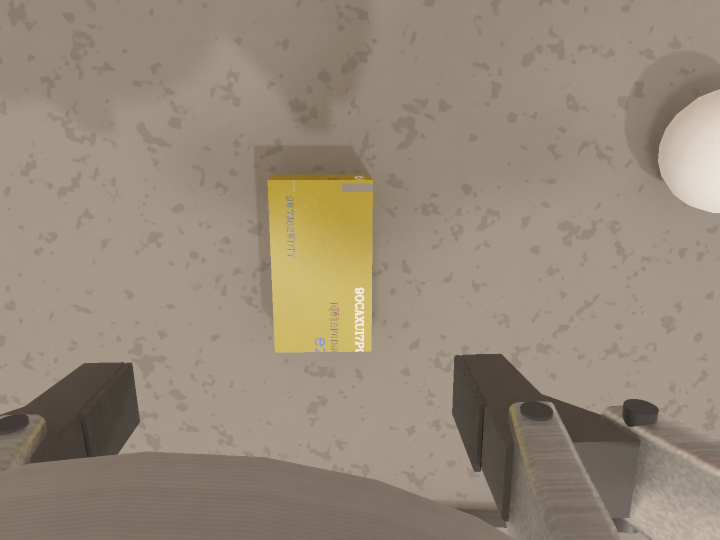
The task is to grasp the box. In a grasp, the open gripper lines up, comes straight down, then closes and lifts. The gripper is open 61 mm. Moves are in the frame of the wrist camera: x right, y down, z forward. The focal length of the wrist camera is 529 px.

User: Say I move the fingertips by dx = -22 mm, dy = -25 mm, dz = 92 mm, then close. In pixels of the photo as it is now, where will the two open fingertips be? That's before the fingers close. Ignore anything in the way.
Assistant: (182, 265) and (349, 262)

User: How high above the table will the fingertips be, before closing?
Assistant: 9 mm

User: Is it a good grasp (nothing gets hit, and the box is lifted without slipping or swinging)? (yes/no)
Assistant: no
